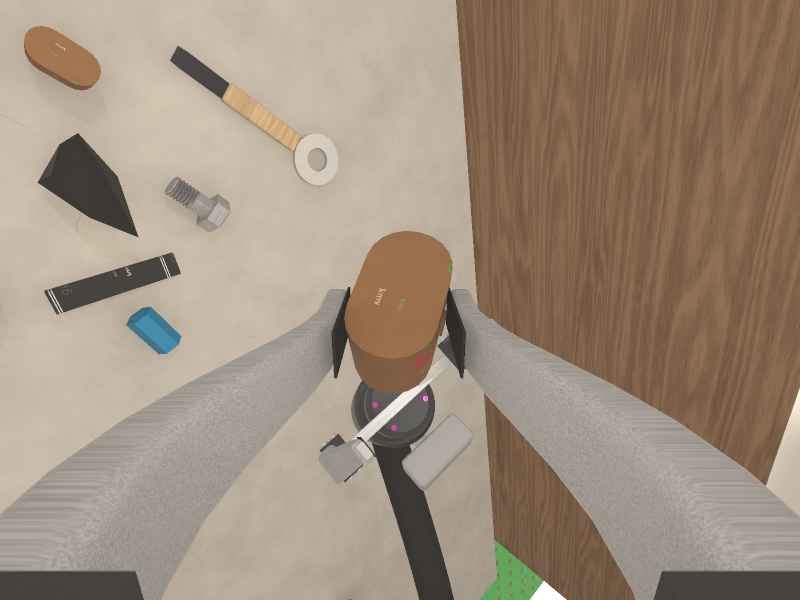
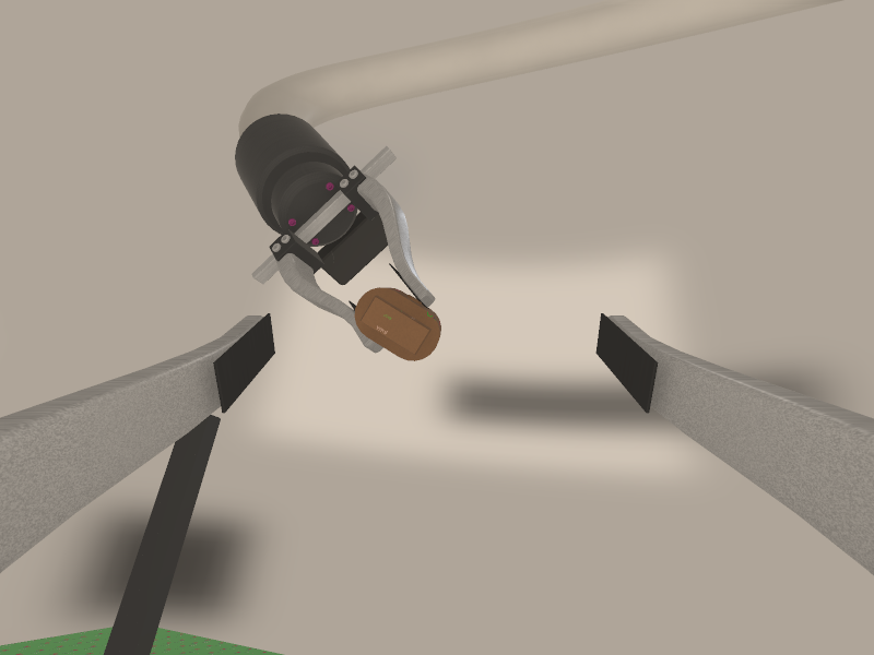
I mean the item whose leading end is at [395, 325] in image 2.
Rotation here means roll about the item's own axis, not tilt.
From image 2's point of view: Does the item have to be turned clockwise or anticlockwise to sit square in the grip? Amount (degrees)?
16° clockwise
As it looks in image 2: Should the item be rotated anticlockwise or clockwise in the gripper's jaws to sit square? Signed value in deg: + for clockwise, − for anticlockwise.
16
